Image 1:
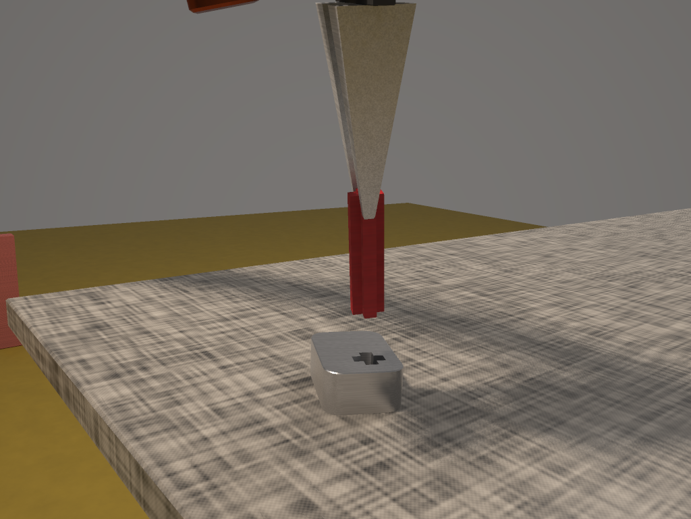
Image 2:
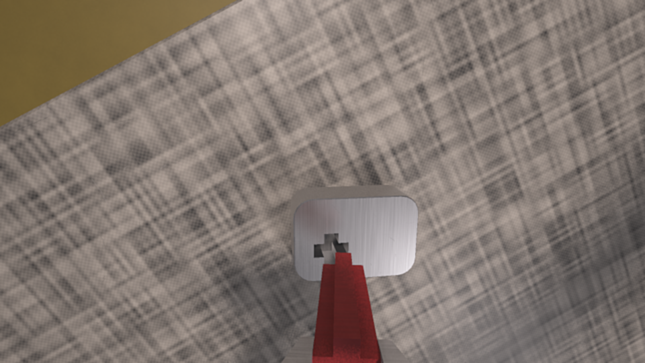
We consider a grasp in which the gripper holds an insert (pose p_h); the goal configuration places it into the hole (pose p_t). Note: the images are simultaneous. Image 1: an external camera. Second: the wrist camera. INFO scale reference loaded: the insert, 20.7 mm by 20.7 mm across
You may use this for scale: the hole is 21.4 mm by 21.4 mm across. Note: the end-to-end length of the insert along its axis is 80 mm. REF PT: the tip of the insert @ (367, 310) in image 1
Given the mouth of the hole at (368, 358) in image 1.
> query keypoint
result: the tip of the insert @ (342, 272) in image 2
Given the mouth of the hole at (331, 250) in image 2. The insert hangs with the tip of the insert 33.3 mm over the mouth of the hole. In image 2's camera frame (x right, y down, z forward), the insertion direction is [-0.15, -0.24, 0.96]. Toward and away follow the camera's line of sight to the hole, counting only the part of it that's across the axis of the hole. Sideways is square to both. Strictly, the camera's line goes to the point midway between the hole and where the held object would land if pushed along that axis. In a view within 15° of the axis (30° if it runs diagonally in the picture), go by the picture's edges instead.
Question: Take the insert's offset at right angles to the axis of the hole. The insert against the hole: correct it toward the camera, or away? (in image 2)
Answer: away

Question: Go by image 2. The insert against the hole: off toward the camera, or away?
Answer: toward the camera

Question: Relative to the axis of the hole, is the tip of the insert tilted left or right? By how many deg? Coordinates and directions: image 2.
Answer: Right, 8 degrees

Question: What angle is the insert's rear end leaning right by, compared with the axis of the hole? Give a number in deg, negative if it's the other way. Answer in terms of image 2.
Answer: -8

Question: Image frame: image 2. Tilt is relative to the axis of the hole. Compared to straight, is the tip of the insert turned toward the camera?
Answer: No

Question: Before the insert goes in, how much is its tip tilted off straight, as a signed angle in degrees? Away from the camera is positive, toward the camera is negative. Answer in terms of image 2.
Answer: +10°
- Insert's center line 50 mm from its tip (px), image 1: (366, 239)
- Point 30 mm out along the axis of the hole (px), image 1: (370, 315)
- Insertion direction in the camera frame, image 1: [-0.04, 0.98, 0.22]
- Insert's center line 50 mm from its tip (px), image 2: (344, 320)
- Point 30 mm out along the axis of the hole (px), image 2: (341, 273)
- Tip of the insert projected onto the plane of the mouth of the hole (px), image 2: (331, 246)
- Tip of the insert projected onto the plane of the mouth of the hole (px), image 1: (365, 358)
